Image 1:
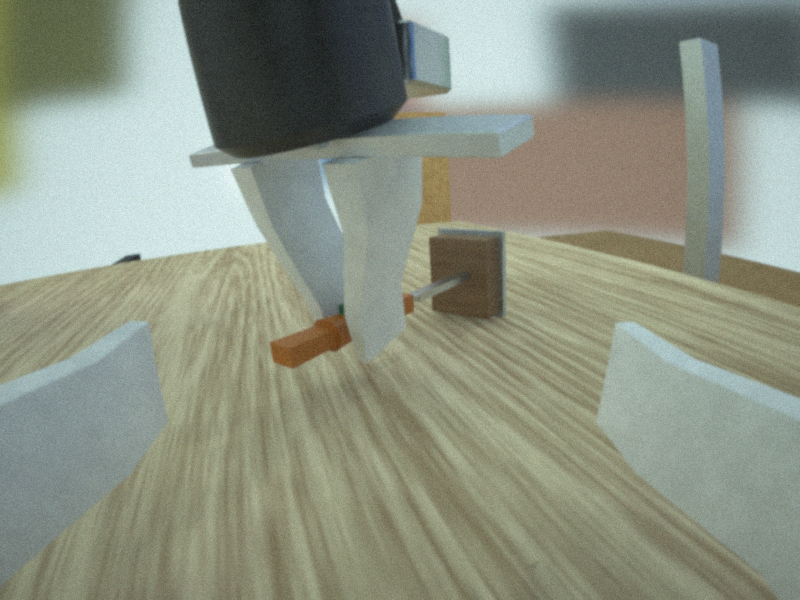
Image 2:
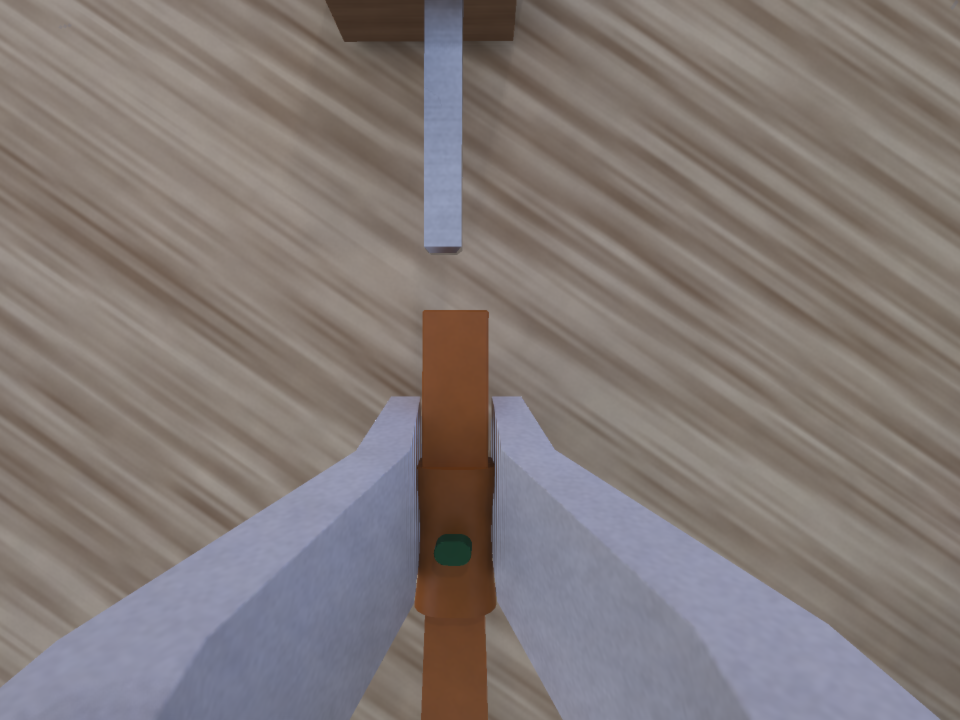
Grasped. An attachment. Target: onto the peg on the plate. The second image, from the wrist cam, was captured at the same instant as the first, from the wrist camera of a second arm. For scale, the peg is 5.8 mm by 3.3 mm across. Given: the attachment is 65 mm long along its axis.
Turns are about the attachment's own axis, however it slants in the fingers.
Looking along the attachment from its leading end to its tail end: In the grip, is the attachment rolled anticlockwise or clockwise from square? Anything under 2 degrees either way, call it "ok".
clockwise

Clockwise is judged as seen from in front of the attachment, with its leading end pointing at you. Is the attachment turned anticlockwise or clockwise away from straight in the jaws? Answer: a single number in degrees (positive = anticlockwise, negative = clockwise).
-4

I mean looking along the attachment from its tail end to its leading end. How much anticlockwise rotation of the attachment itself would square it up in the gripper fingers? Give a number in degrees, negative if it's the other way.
-4

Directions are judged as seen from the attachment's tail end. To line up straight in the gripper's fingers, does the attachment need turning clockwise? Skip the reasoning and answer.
yes

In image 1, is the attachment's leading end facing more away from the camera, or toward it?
away
